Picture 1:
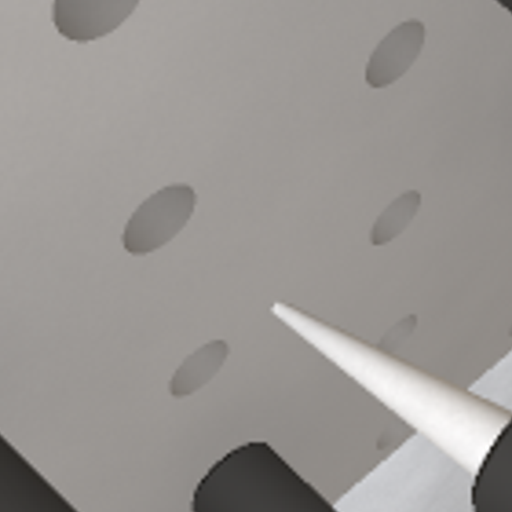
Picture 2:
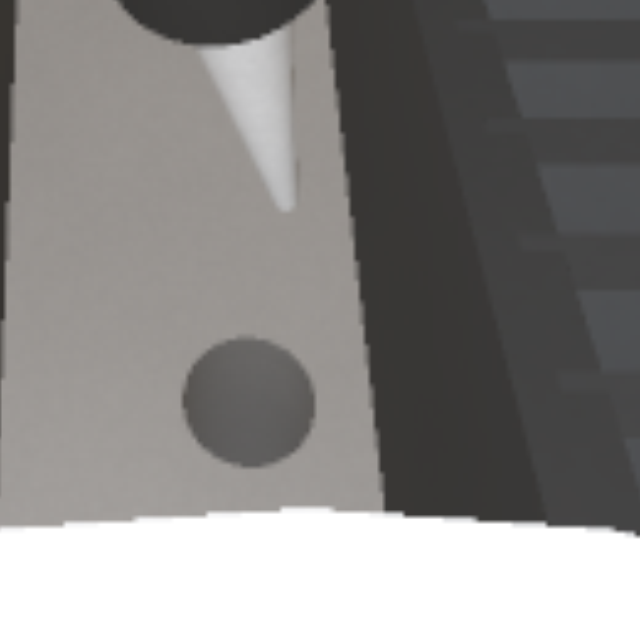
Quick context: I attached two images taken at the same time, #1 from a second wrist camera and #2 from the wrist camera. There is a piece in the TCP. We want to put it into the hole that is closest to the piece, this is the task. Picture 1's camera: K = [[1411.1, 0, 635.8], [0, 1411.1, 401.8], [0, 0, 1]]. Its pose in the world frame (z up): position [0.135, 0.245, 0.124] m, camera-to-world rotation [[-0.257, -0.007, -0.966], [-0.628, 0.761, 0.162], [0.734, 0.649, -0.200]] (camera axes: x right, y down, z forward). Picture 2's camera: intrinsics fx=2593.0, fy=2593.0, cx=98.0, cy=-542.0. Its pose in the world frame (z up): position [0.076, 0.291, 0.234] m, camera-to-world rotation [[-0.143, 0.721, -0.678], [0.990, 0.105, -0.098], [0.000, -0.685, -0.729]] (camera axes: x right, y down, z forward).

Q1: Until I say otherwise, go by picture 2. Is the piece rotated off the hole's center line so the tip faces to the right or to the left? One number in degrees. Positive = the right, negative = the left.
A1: 10.0
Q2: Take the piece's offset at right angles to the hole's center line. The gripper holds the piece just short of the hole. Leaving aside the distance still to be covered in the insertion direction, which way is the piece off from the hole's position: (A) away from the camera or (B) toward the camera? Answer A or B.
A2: A
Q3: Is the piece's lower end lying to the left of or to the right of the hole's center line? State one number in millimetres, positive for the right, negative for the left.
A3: 1
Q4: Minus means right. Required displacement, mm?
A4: 1 mm
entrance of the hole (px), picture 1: (159, 219)
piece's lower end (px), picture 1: (277, 306)
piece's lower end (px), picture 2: (285, 199)
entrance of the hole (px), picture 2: (249, 401)
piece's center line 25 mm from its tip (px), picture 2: (241, 26)
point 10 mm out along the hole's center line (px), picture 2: (254, 345)
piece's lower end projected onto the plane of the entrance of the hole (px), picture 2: (276, 279)
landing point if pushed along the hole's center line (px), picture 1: (203, 237)
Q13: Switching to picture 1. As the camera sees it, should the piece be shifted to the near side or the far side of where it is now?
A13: the near side
